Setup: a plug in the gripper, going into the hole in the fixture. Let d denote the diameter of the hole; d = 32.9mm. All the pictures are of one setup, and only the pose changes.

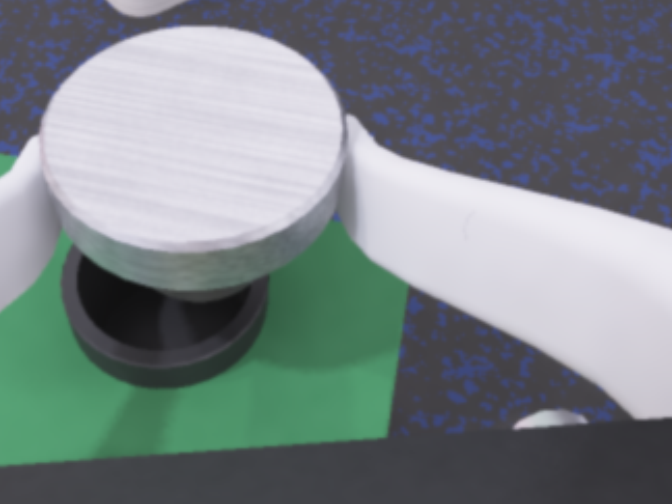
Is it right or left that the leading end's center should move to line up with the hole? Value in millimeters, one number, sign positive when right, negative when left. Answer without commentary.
-7.0
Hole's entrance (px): [164, 271]

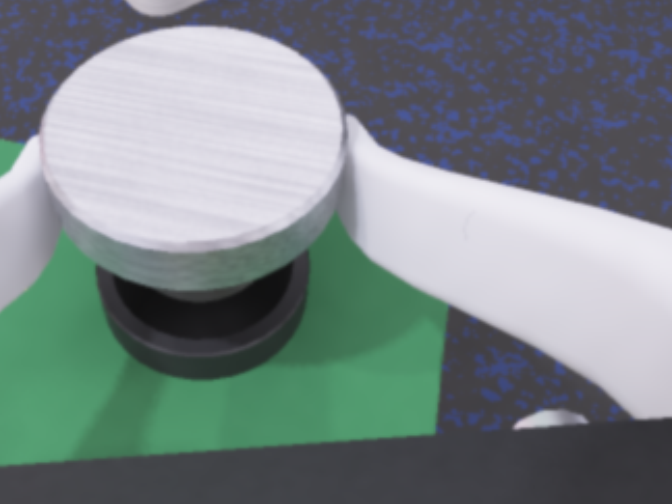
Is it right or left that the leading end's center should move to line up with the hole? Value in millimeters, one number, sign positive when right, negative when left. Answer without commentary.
0.0
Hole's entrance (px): [202, 259]

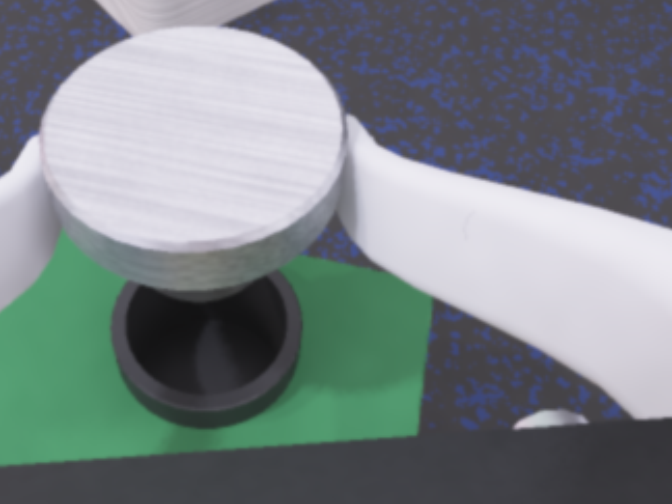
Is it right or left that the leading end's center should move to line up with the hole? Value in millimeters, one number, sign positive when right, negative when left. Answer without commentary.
0.0
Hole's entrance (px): [206, 319]

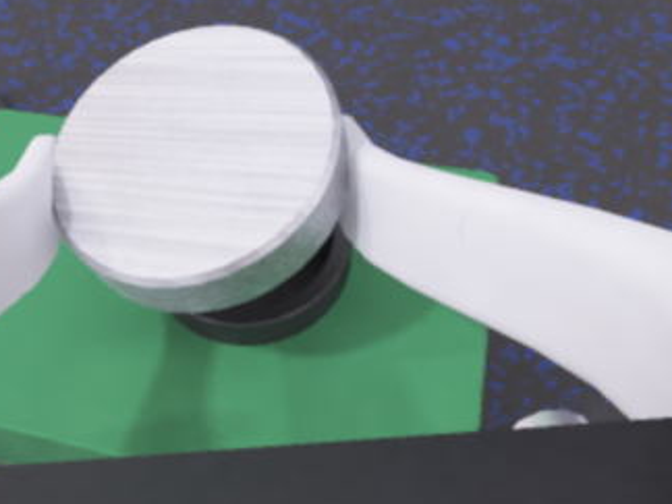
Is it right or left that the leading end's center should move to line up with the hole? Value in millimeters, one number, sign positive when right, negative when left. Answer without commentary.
1.0
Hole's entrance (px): [245, 228]

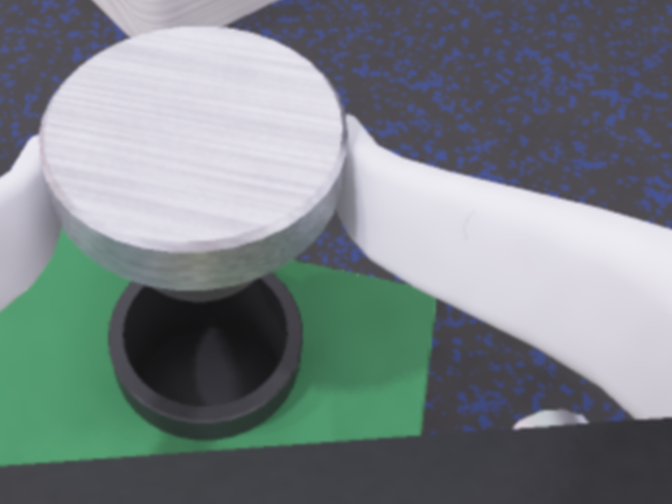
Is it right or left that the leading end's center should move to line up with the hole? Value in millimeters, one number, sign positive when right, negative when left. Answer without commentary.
-0.3
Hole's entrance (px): [205, 328]

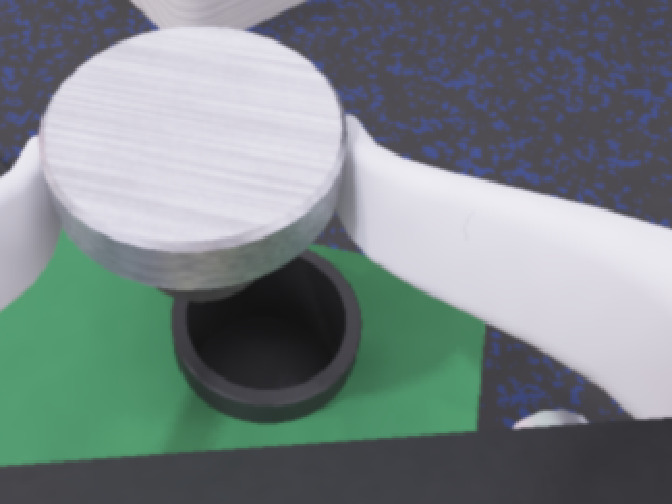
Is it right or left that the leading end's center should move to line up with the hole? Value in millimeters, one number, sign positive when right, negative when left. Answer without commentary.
12.0
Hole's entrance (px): [265, 315]

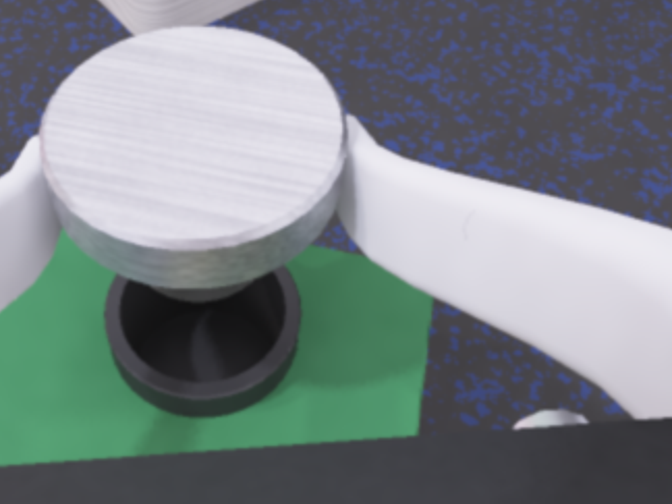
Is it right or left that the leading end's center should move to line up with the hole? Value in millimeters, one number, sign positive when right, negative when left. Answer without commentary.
-0.1
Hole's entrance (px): [202, 305]

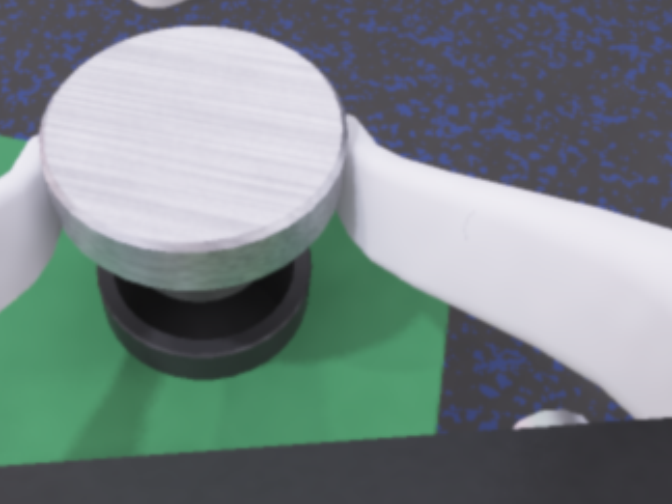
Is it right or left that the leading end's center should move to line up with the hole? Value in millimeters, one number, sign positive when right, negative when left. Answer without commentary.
0.3
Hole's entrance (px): [203, 259]
